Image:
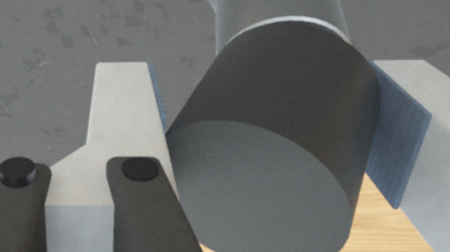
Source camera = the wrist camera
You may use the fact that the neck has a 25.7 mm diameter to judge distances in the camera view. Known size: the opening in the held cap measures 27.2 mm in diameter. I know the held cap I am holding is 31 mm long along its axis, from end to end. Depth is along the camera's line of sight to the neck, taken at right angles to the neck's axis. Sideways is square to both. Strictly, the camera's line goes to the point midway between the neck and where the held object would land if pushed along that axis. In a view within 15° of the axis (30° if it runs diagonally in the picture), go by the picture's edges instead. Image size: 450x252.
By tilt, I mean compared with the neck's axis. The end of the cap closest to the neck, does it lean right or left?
It leans right.
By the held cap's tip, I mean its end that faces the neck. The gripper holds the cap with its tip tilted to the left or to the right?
The tip is tilted to the right.
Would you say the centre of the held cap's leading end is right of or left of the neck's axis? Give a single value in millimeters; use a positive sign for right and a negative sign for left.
1
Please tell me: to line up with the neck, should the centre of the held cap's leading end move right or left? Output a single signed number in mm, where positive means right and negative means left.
-1
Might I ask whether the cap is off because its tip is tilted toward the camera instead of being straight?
No
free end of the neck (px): (282, 67)
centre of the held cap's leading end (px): (289, 93)
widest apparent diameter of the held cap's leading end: 173 px
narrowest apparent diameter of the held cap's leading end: 131 px
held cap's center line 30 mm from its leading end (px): (242, 197)
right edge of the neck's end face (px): (350, 57)
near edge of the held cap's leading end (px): (286, 22)
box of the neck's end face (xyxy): [219, 20, 350, 108]
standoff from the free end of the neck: 7 mm
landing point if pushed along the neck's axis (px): (285, 67)
